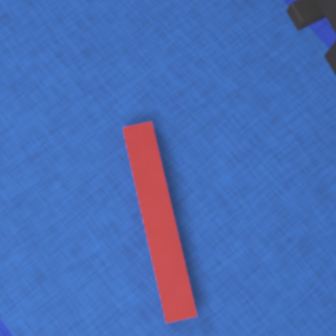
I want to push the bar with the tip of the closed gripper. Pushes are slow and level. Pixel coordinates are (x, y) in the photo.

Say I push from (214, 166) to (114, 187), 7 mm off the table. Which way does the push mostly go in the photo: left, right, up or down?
left

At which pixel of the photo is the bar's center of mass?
(158, 220)

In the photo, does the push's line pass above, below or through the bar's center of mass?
Above it

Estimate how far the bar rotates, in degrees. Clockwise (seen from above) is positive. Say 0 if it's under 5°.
-32
